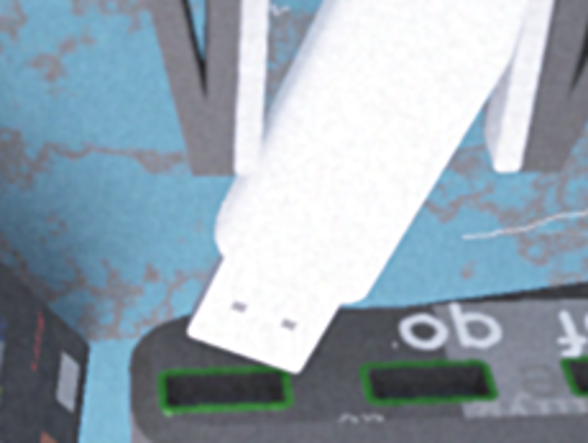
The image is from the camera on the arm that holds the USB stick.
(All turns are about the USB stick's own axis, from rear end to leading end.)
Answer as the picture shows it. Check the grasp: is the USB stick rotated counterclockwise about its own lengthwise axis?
no
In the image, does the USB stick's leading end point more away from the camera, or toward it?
away
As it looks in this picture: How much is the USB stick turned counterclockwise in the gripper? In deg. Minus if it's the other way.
-9
